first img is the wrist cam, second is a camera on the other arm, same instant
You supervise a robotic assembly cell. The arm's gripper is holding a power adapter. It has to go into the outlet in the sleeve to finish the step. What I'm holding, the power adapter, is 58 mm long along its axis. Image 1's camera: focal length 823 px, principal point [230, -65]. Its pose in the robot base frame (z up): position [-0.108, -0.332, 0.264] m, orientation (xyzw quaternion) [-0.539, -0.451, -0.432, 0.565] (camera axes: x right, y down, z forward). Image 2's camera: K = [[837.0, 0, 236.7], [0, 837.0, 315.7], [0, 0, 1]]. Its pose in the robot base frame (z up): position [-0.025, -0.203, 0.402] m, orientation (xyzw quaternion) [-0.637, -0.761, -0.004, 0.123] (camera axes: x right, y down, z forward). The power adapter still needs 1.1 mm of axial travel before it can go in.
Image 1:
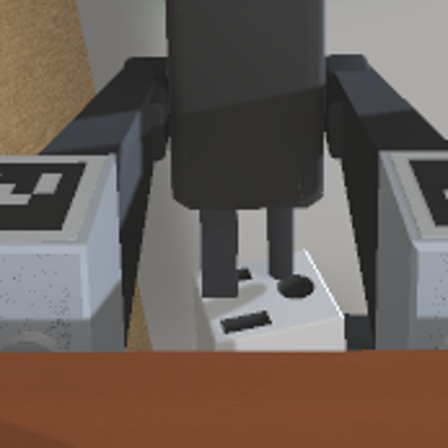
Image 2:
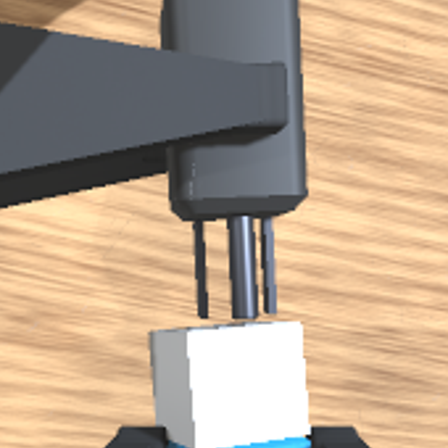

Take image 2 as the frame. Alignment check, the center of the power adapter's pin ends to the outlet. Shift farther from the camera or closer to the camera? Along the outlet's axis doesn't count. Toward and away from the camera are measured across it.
Closer

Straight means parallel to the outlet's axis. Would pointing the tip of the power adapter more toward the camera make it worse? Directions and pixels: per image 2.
No

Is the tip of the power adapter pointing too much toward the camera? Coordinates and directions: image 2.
No

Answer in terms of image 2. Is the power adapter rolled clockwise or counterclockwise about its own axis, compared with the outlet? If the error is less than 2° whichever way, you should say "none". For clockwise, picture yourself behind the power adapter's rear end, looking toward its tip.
Clockwise

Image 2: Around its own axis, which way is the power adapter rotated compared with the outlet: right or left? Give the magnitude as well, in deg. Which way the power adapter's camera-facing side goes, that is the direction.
14° left

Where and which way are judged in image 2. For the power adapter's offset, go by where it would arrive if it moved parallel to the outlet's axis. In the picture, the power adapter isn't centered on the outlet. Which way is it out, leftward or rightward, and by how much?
Rightward, 3.7 mm
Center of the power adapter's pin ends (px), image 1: [248, 274]
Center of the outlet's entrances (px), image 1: [264, 293]
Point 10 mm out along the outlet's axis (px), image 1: [261, 243]
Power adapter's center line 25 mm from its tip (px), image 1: [247, 148]
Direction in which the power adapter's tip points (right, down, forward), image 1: [0.02, 0.98, 0.20]
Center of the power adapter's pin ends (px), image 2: [240, 317]
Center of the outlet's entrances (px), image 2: [220, 326]
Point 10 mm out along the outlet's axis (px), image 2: [216, 269]
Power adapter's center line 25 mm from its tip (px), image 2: [233, 178]
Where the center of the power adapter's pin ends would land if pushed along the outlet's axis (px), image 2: [241, 323]
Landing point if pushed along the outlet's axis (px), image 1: [249, 279]

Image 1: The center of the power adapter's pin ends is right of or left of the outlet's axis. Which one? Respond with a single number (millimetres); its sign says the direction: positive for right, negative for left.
-2.6

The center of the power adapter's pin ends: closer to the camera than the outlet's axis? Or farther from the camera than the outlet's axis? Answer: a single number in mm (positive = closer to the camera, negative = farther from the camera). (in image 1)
-4.1

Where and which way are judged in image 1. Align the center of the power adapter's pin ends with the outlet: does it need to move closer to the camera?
Yes
